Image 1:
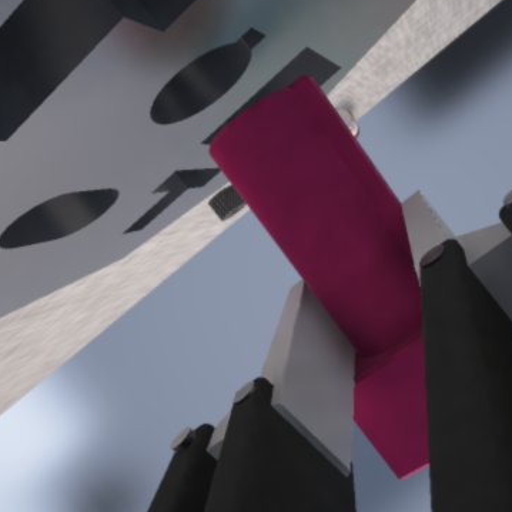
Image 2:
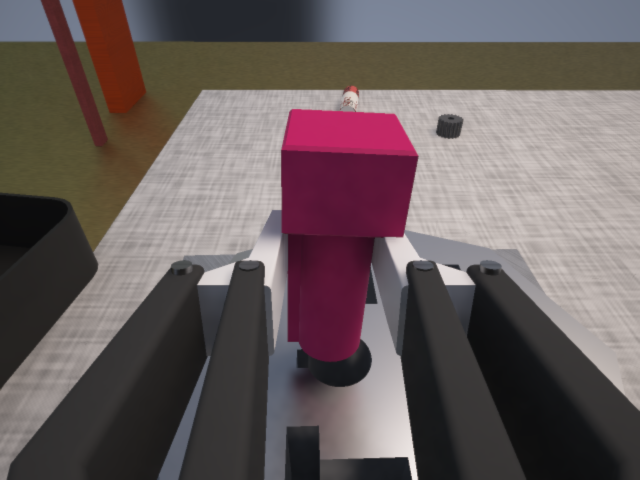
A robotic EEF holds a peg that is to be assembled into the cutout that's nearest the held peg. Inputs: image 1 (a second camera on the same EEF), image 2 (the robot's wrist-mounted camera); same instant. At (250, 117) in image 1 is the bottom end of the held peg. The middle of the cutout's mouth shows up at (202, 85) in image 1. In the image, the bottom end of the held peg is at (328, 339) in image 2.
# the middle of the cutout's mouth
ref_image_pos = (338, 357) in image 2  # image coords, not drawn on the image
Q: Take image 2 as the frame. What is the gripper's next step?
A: Swing the peg's rear end 2° left and 6° towards the camera, pivoting on its tip. Move the peg 4.4 mm right. Then slide it straight in.
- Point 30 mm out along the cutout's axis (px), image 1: (285, 193)
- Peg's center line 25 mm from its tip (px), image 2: (332, 290)
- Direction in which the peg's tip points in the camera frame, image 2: [-0.05, 0.84, 0.55]
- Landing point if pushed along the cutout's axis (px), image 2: (328, 358)
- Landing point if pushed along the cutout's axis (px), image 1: (216, 72)
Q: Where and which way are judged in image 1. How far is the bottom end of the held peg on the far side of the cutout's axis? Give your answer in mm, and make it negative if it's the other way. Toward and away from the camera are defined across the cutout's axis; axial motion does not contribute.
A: -1.4
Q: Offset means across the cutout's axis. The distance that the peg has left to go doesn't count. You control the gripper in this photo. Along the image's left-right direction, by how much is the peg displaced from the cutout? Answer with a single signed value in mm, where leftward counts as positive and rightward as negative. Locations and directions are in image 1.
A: -4.2 mm
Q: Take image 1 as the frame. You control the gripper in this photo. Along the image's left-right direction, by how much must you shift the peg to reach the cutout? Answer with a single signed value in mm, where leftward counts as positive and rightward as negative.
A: +4.2 mm
